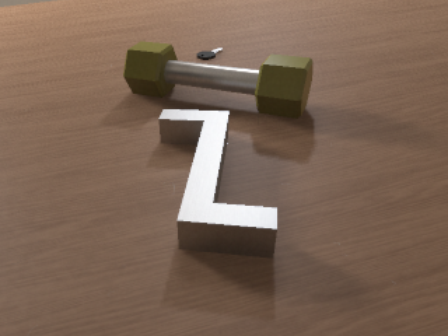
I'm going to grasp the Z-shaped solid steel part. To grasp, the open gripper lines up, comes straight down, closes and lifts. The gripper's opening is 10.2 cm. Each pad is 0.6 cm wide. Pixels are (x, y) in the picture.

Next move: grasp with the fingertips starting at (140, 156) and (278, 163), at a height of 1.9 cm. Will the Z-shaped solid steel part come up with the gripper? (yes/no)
yes
